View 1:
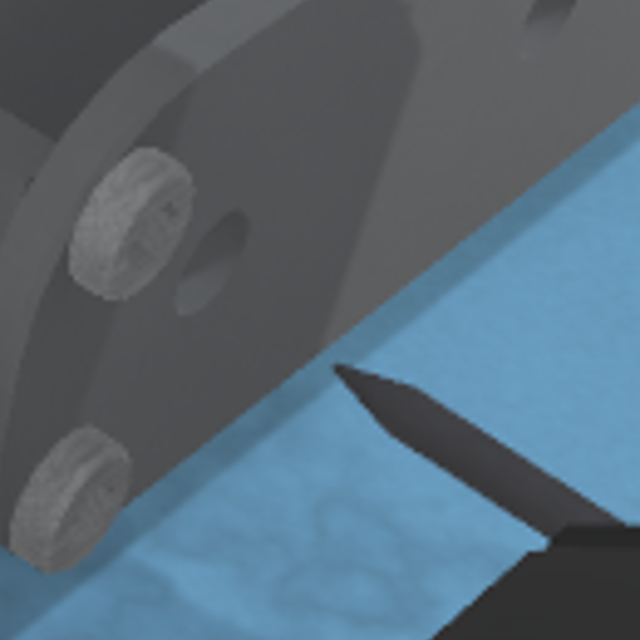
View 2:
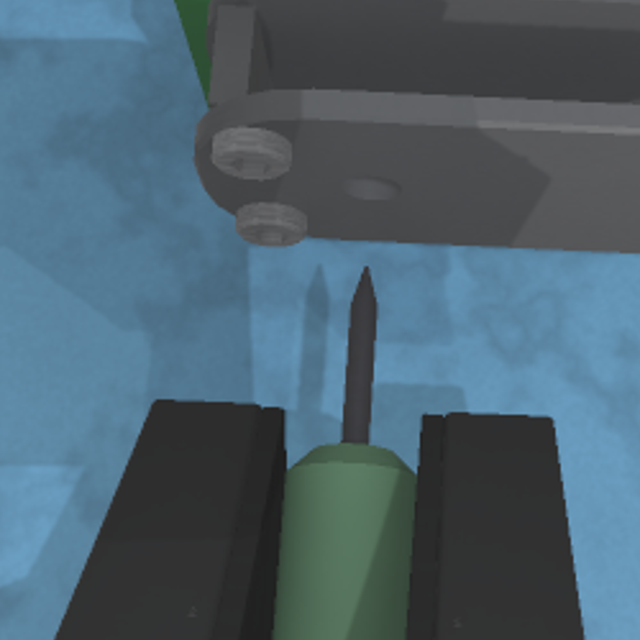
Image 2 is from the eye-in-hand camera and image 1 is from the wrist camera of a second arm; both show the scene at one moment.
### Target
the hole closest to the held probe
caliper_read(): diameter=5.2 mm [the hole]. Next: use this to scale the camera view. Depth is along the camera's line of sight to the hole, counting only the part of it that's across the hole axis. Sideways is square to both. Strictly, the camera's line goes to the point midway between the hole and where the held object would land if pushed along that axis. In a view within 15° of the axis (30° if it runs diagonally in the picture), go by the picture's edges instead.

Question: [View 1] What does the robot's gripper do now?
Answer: It's lined up and straight, so push it straight in.
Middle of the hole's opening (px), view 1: [212, 262]
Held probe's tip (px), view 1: [333, 365]
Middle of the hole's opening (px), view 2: [372, 188]
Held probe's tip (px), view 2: [366, 266]
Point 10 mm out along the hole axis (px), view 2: [364, 299]
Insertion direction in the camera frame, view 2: [0.04, -0.95, 0.32]
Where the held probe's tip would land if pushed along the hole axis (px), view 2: [371, 193]
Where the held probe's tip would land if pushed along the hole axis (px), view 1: [206, 283]

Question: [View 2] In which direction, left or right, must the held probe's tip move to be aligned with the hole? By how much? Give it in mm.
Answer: 0.0 mm

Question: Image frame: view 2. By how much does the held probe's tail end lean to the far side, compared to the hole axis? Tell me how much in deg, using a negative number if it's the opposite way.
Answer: +0.4

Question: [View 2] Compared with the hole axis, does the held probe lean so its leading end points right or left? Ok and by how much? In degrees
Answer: 0.0 degrees
